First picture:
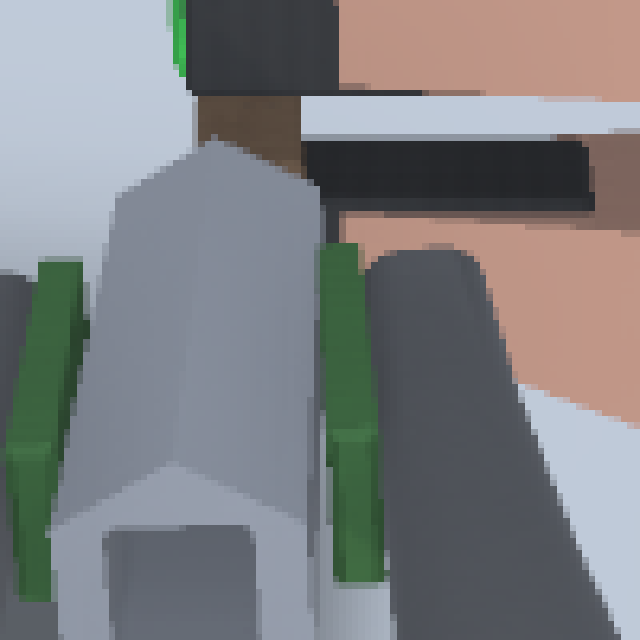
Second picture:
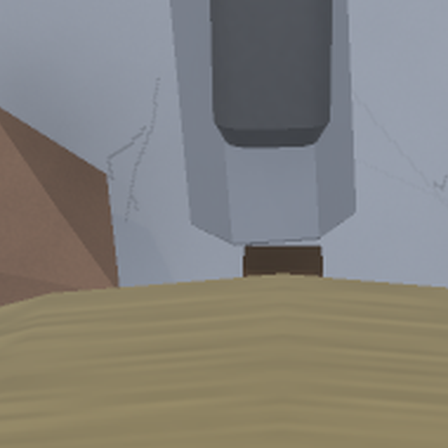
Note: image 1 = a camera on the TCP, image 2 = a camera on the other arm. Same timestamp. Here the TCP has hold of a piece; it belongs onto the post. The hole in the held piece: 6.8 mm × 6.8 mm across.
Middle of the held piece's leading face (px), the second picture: (273, 221)
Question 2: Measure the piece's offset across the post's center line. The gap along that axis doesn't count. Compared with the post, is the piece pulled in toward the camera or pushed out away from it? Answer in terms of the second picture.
Pushed out
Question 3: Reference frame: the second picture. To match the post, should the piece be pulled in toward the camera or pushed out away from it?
Pulled in
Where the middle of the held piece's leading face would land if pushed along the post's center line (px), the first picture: (222, 226)
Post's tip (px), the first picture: (249, 214)
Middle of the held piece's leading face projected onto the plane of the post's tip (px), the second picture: (273, 252)
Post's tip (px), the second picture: (282, 259)
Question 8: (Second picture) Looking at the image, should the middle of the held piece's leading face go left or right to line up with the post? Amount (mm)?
Right, 1 mm
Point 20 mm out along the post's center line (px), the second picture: (282, 2)
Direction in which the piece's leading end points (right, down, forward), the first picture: [0.08, -0.42, 0.90]
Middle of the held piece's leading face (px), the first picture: (222, 243)
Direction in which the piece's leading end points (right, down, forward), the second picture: [0.06, 0.90, 0.43]
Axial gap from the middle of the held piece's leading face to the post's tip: 3 mm
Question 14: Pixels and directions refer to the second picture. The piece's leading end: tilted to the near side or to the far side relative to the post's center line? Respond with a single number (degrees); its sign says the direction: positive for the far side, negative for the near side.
-2
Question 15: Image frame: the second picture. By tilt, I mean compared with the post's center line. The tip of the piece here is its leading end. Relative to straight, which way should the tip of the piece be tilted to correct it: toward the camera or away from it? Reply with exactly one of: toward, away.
away
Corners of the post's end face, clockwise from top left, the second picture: (244, 245), (321, 245), (323, 274), (242, 274)
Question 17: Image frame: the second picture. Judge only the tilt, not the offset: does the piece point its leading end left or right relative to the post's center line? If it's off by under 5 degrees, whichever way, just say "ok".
ok
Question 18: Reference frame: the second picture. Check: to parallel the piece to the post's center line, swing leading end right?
No
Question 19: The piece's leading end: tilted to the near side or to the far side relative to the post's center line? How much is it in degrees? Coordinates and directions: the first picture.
Near side, 4 degrees
